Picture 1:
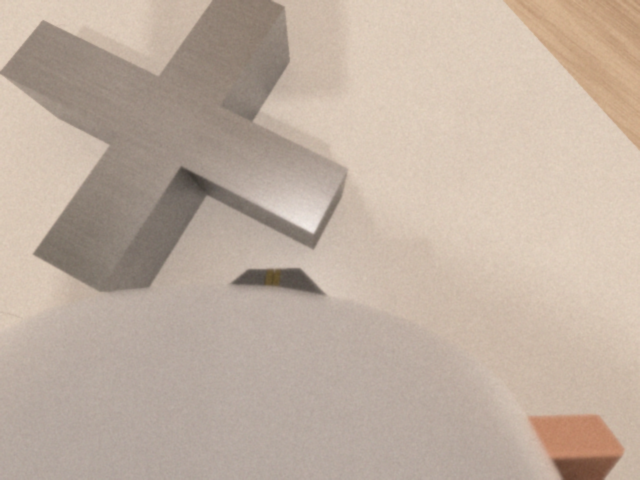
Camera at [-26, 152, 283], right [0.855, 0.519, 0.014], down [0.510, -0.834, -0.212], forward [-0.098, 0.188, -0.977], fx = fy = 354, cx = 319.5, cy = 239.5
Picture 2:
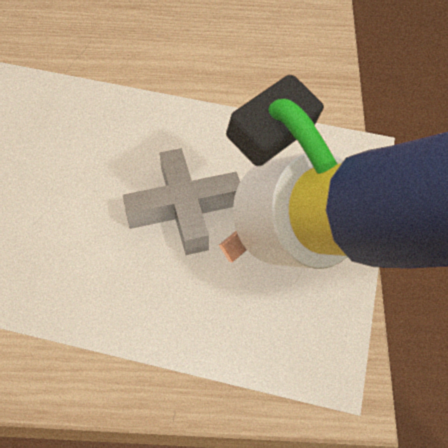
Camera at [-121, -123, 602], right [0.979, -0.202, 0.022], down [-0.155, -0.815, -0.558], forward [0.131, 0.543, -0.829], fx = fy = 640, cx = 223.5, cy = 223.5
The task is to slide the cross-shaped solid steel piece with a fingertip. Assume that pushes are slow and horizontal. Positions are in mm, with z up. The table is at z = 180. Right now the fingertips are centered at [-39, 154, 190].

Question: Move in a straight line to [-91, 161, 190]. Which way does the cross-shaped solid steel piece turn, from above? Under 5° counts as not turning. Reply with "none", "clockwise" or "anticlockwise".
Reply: clockwise
